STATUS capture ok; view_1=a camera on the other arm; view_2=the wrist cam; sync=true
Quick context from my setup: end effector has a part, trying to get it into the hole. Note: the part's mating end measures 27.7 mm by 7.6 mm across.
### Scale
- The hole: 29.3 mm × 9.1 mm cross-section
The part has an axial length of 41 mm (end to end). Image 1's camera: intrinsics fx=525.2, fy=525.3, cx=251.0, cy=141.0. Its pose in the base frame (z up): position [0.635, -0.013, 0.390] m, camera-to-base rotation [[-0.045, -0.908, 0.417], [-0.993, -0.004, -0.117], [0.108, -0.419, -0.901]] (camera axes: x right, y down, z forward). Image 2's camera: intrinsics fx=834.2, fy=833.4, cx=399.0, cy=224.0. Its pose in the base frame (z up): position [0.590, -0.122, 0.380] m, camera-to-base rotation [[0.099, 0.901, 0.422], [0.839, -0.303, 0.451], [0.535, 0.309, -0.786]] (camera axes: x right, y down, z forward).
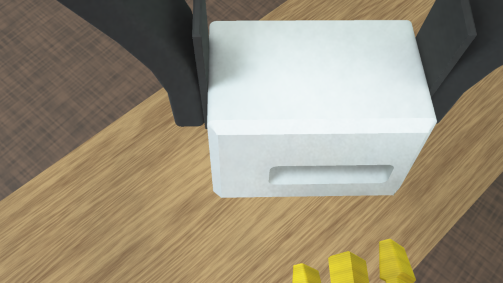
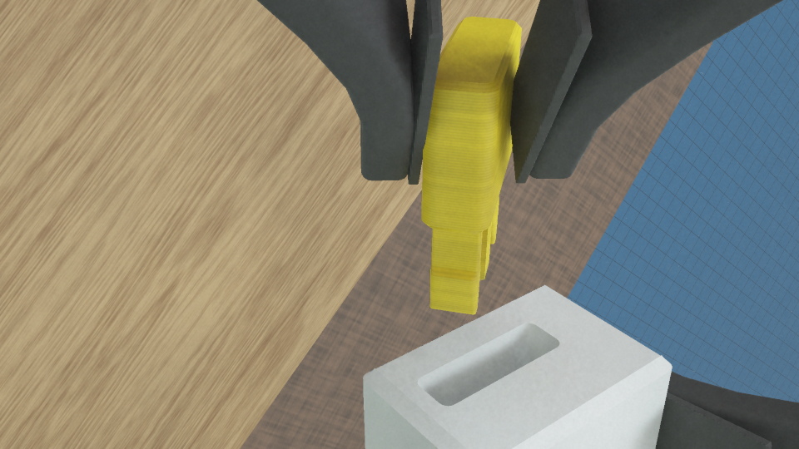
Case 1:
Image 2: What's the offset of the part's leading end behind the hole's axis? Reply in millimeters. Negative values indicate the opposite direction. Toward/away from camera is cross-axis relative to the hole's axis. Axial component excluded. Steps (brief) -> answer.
Image 2: leading end at (465, 270), hole at (490, 361)
Image 1: leading end at (346, 257), hole at (330, 174)
Let g be the gap along the axis, d the offset away from image 2's camera, and s the offset to the right in image 2
s ≈ -5.5 mm
In image 2 it looks 15.5 mm out along the axis: 0.77 g + 0.63 d + 0.01 s = 15.5
In image 1 it looks 1.5 mm across the axis (right is positive): -0.83 d - 0.56 s = 1.5
Solving: g = 18.6 mm, d = 1.9 mm
=> 1.9
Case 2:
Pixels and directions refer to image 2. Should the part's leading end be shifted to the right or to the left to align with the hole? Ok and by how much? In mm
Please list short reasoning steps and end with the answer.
Leading end at (465, 270), hole at (490, 361)
Gap along the axis ≈ 18.6 mm
Pushed straight in, it lands at (461, 353)
Its miss has a component of 29.8 px to the left
Scale that way ≈ 5.41 px/mm
Offset = 29.8 / 5.41 = 5.5 mm
=> 5.5 mm right
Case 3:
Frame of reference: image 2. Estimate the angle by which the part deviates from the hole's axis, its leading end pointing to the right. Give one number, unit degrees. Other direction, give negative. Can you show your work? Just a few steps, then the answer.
Leading end at (465, 270)
30 mm back along its center line: (473, 112)
If it were straight, that would be at (471, 111)
The difference has a component of 1.9 px to the right
At about 6.36 px/mm, that's 1.9 / 6.36 = 0.3 mm
Its back end leans asin(0.3 / 30) = 1° that way, so its leading end points to the left
=> -1
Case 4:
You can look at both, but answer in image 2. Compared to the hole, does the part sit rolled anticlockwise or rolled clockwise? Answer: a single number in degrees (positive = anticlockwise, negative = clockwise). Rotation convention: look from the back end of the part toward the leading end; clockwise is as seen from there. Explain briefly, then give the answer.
Across its leading end, its midline runs from (443, 267) to (486, 273)
Matched to the hole, that would run from (450, 260) to (479, 280)
So it's rolled about 39° anticlockwise
=> 39
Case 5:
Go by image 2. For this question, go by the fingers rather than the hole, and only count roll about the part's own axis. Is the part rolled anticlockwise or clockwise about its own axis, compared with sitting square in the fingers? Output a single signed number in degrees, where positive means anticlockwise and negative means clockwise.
-17
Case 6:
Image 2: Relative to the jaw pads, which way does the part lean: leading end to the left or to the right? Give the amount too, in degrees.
1° right
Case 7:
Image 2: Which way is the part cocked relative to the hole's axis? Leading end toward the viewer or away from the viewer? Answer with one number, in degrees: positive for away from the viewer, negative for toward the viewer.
1
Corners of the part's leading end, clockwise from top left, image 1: (292, 265), (390, 238), (405, 248), (309, 273)
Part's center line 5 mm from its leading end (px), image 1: (349, 278)
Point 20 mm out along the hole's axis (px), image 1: (339, 255)
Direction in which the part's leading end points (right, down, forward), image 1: [-0.03, -0.84, 0.54]
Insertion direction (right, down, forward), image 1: [-0.03, -0.85, 0.53]
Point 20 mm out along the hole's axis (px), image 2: (496, 271)
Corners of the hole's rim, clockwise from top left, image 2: (413, 381), (529, 320), (563, 343), (446, 409)
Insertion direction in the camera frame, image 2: [0.00, 0.86, 0.50]
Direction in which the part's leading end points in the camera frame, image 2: [-0.01, 0.86, 0.51]
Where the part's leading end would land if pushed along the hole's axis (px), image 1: (337, 184)
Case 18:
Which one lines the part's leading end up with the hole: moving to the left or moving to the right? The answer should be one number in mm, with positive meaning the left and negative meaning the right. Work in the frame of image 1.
1.5
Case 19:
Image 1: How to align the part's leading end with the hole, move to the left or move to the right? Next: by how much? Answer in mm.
1.5 mm left
